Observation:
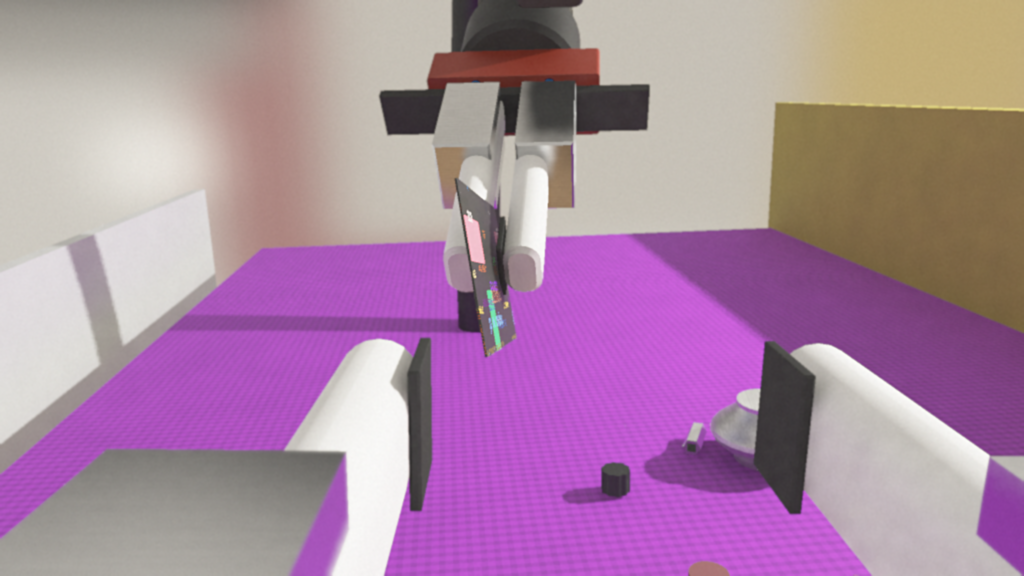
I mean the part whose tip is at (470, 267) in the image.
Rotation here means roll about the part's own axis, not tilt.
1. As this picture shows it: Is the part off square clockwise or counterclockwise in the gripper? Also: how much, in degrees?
Counterclockwise, 10°
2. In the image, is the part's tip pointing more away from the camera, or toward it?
Toward
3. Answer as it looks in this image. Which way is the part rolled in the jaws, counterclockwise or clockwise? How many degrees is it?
Counterclockwise, 10°
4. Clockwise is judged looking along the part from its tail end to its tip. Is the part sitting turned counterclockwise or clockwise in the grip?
Clockwise
